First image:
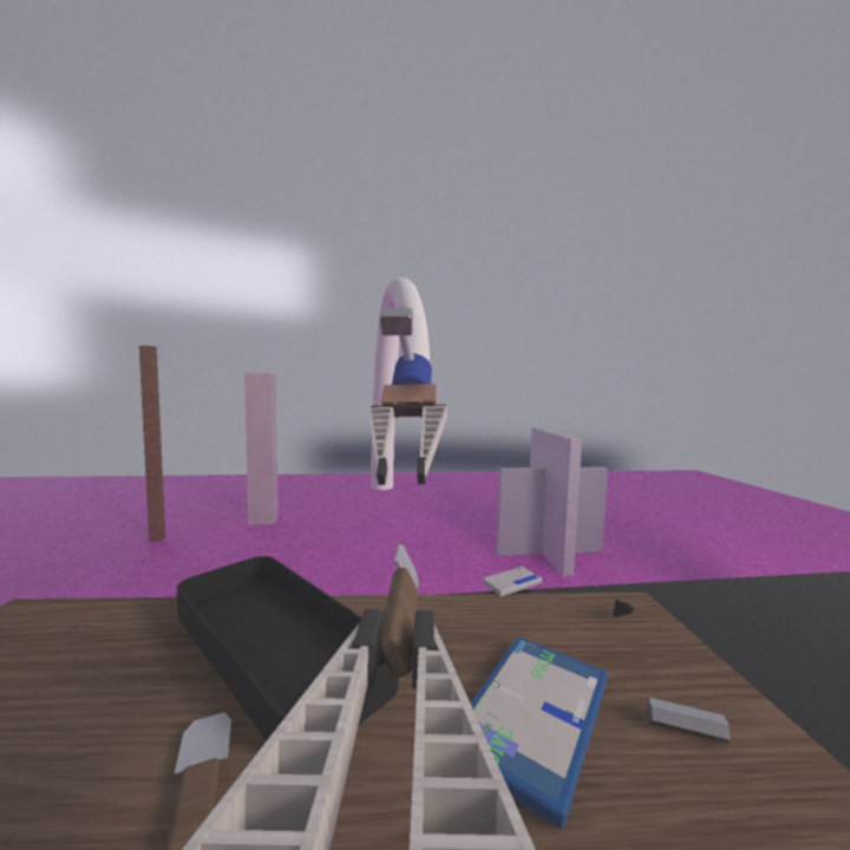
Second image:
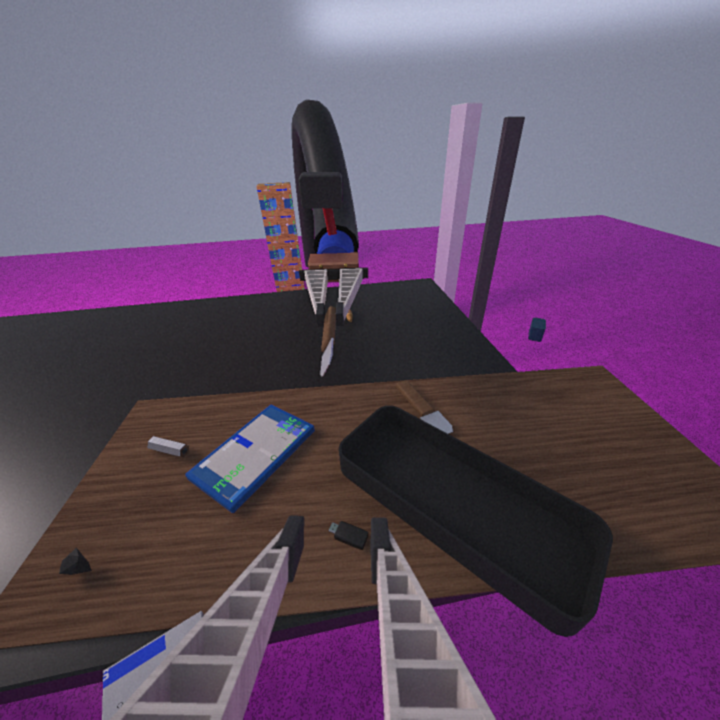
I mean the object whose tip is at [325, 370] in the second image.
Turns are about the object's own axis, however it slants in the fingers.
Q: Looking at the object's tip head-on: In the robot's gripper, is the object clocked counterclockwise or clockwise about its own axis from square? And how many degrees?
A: Clockwise, 27 deg
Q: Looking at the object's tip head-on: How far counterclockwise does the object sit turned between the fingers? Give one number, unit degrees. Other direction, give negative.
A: -27
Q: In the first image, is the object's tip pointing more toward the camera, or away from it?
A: Away
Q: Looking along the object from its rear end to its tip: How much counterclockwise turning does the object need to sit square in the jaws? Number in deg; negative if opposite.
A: -27
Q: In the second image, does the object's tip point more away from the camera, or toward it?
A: Toward
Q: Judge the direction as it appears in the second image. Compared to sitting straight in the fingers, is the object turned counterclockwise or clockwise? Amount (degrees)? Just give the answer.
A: Clockwise, 27 deg
